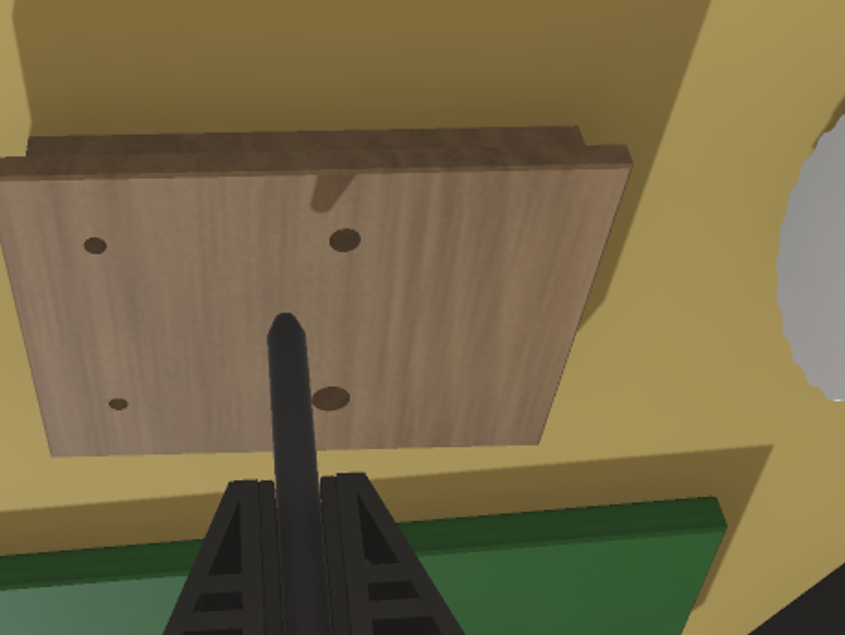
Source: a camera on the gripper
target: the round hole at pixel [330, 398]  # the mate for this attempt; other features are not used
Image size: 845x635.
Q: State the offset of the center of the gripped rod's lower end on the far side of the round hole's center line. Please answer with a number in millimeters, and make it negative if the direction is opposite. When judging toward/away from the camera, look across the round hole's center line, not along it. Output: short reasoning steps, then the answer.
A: Leading end at (285, 320), round hole at (330, 398)
Gap along the axis ≈ 6.0 mm
Pushed straight in, it lands at (282, 284)
Its miss has a component of 117.9 px nearer to the camera
Scale that way ≈ 5.2 px/mm
Offset = 117.9 / 5.2 = 22.7 mm
=> -22.7
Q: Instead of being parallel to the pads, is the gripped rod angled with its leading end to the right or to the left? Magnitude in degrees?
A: 0°
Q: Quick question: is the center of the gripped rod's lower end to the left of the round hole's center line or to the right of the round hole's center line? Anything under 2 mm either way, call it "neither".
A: left
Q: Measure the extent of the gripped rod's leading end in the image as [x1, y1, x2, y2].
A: [274, 312, 296, 327]
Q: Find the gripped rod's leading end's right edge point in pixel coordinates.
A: (296, 319)
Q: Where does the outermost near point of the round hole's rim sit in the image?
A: (329, 386)
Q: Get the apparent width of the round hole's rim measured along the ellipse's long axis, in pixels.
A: 39 px
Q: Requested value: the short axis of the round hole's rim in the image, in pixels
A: 24 px
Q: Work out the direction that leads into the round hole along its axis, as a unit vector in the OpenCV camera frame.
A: [-0.03, -0.77, 0.64]
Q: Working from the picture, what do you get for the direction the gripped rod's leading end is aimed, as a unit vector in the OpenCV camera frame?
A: [-0.03, -0.77, 0.64]
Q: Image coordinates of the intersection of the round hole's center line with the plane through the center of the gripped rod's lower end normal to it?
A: (334, 433)
